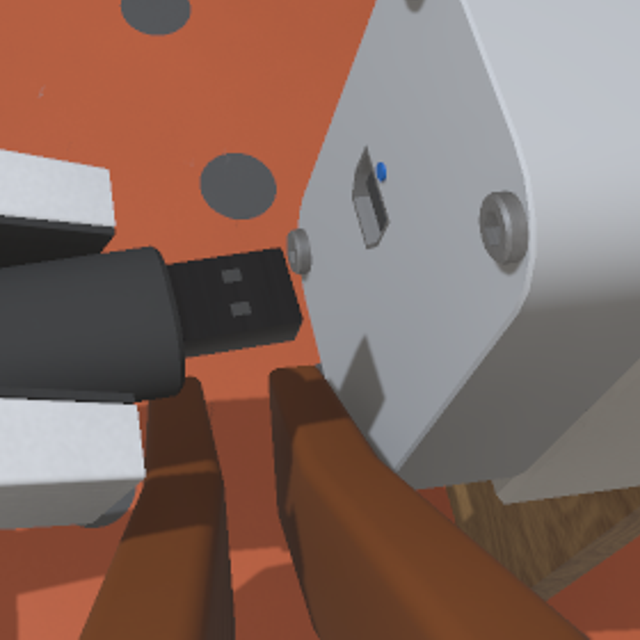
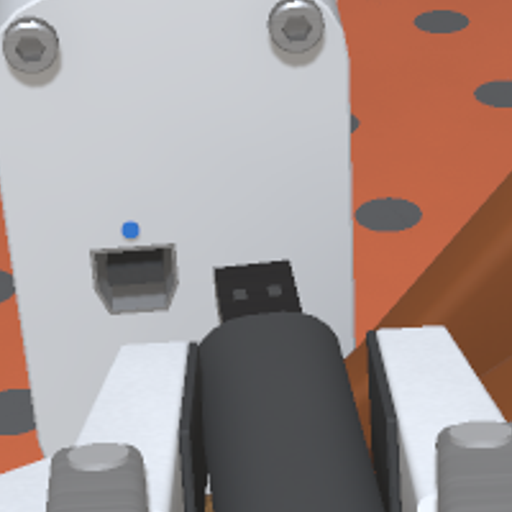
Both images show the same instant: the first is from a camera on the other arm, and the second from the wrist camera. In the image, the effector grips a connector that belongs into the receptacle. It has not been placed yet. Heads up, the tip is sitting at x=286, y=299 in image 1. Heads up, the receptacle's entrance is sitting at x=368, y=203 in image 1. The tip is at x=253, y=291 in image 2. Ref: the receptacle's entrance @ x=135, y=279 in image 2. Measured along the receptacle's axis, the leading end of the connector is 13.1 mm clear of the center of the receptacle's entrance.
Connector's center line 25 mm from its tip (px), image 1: x=35, y=339
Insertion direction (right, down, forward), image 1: [0.99, -0.08, 0.14]
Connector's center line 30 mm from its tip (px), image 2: x=290, y=473
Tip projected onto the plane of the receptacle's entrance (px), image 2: x=245, y=226
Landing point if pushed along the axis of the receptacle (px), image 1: x=414, y=285

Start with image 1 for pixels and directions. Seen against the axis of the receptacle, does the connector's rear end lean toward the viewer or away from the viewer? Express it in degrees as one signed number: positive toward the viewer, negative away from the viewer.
+1

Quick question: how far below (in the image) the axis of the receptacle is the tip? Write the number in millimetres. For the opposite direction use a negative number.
+8.9

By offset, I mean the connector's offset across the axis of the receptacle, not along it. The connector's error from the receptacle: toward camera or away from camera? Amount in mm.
Toward camera, 10.9 mm.

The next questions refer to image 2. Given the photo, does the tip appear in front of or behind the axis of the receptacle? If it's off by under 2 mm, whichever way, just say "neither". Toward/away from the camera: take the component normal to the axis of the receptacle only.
In front
